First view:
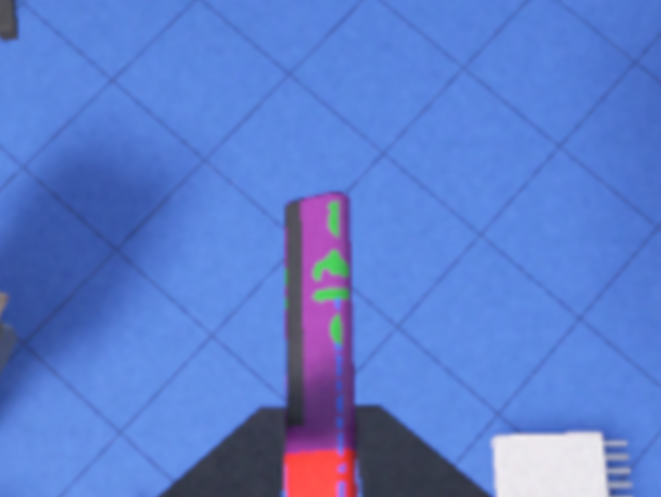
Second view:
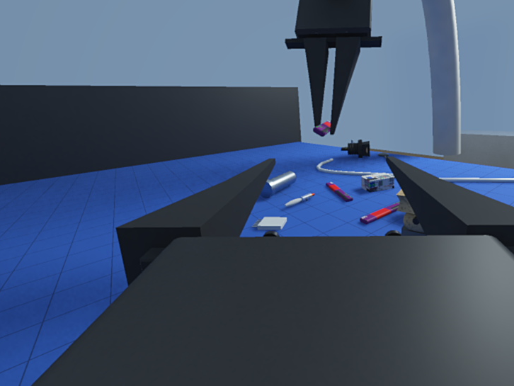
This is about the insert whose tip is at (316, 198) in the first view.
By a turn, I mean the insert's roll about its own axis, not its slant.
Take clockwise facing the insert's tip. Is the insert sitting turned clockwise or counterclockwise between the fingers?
Clockwise

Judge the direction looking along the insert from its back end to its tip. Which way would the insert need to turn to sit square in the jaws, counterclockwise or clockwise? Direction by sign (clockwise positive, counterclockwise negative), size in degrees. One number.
29

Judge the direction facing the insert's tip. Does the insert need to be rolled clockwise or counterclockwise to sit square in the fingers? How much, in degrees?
29 deg counterclockwise
